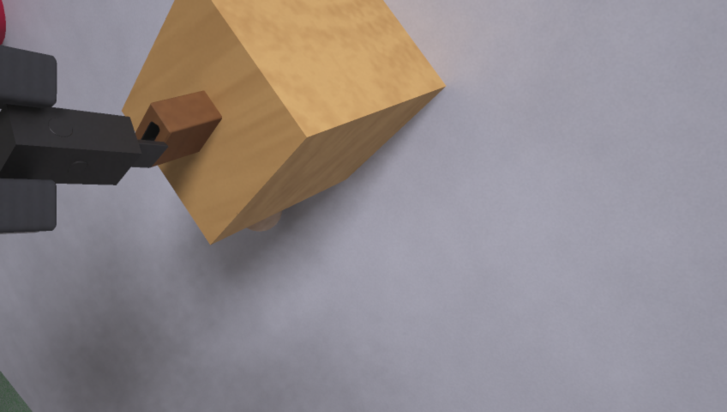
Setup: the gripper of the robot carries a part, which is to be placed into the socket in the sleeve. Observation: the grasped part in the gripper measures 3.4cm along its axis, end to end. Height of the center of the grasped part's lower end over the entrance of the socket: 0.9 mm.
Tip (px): [158, 154]
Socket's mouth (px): [149, 136]
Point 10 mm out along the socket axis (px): [111, 147]
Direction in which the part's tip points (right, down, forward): [0.64, 0.00, 0.77]
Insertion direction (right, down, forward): [0.60, -0.33, 0.73]
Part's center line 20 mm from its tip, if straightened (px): [78, 179]
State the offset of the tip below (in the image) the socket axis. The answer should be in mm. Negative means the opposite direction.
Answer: +4.5
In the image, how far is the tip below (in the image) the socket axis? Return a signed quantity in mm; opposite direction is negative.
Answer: +4.5
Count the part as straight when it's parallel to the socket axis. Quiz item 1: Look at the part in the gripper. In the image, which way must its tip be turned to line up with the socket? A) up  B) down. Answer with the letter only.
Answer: A
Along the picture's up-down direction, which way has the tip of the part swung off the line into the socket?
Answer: Downward
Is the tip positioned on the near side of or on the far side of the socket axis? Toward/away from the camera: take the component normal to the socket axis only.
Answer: Near side
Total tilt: 19°
